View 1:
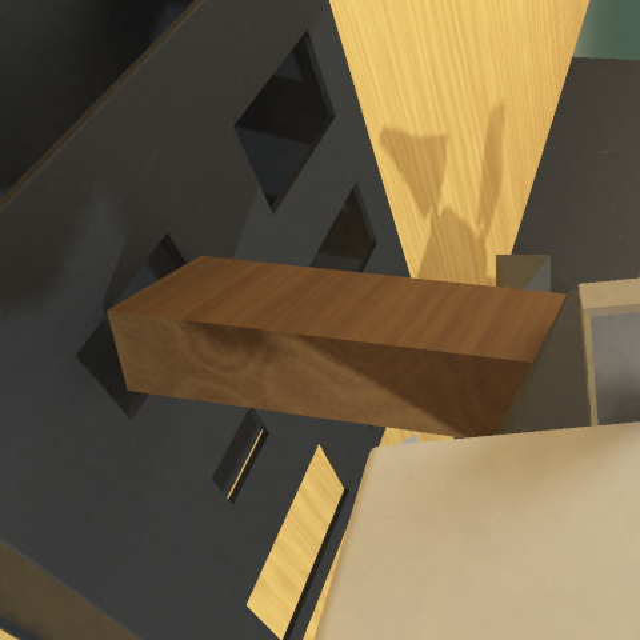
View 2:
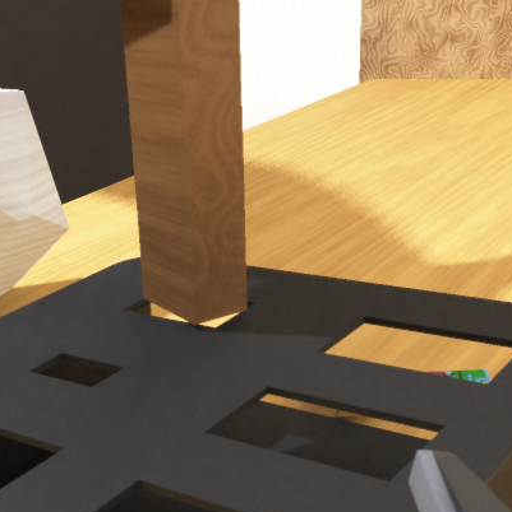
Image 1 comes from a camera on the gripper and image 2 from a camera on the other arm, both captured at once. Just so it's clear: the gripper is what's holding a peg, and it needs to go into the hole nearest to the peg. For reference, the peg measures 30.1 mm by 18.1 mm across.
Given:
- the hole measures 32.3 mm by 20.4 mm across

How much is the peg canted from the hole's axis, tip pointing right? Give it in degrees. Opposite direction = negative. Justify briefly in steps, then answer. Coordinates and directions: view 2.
Tip at (193, 304)
50 mm back along its center line: (185, 134)
If it were straight, that would be at (185, 134)
The difference has a component of 0.0 px left
At about 3.6 px/mm, that's 0.0 / 3.6 = 0.0 mm
Its tail end leans asin(0.0 / 50) = 0° that way
=> 0
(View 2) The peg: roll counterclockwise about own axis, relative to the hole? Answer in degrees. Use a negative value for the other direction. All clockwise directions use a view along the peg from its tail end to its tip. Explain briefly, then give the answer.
Across its tip, its midline runs from (168, 311) to (219, 297)
Matched to the hole, that would run from (176, 313) to (210, 294)
So it's rolled about 24° clockwise
=> -24
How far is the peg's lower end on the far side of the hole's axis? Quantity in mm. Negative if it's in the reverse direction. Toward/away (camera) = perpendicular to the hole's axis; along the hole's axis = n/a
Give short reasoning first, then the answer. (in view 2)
View 2: tip at (193, 304), hole at (188, 306)
View 1: tip at (166, 319), hole at (149, 325)
Let g be the gap along the axis, d the offset away from view 2's camera, and s the offset to the right in view 2
s ≈ 1.7 mm
In view 2 it looks 0.5 mm out along the axis: 0.94 g + 0.34 d = 0.5
In view 1 it looks 2.9 mm out along the axis: 0.79 g - 0.61 d = 2.9
Solving: g = 1.5 mm, d = -2.8 mm
=> -2.8
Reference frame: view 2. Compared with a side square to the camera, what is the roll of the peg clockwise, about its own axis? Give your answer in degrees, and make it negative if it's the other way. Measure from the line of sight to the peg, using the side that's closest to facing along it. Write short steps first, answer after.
Across its tip, its midline runs from (168, 311) to (219, 297)
Square to the camera, that would run from (164, 306) to (224, 302)
So it's rolled about 31° counterclockwise
=> -31
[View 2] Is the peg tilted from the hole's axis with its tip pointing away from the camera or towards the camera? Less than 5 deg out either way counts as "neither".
neither
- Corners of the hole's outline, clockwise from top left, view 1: (167, 238), (205, 301), (132, 414), (80, 355)
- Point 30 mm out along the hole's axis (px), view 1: (278, 341)
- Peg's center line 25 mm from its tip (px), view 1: (271, 332)
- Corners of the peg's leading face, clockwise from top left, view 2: (143, 298), (193, 285), (247, 310), (194, 325)
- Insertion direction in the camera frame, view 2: [0.10, 0.87, 0.48]
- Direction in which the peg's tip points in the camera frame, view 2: [0.10, 0.87, 0.48]
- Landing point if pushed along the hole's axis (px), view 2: (194, 309)
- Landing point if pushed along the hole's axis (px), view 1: (159, 318)
